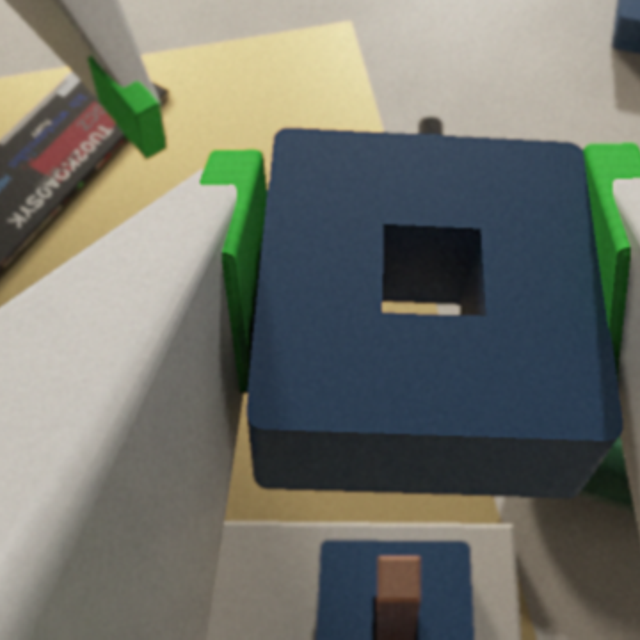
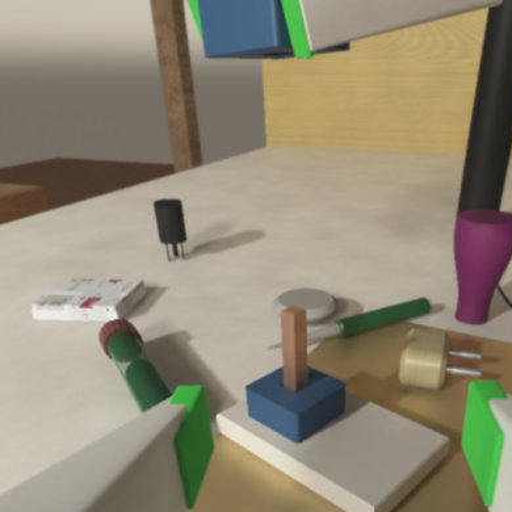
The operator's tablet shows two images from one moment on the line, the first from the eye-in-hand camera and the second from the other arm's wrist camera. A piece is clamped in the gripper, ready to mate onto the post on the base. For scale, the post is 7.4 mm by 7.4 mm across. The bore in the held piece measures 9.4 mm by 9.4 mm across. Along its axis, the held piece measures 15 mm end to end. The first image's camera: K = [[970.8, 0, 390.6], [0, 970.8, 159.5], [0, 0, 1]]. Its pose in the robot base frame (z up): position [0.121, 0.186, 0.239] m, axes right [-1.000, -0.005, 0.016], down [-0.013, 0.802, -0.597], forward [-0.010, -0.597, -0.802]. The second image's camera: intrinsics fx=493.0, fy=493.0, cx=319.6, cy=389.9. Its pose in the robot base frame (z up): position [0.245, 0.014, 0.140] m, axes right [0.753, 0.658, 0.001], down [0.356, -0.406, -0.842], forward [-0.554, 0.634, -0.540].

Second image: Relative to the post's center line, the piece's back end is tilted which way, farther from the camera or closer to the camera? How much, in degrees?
farther, 2°
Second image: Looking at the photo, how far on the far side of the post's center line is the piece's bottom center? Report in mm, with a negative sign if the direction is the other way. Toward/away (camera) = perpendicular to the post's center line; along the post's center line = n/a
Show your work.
The second image: bottom at (278, 54), post at (293, 309)
The first image: bottom at (416, 343), post at (399, 577)
Let g be the gap along the axis, d the offset away from the second image's camera, and s the offset to the right in the second image
s ≈ -2.4 mm
In the second image it looks 76.2 mm out along the axis: 0.92 g + 0.4 d = 76.2
In the first image it looks -0.3 mm across the axis (right is positive): 0.77 d - 0.64 s = -0.3
Solving: g = 83.9 mm, d = -2.4 mm
So: -2.4
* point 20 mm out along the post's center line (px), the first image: (402, 545)
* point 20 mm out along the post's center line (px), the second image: (292, 260)
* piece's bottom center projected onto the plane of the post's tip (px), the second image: (287, 312)
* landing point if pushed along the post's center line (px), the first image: (399, 557)
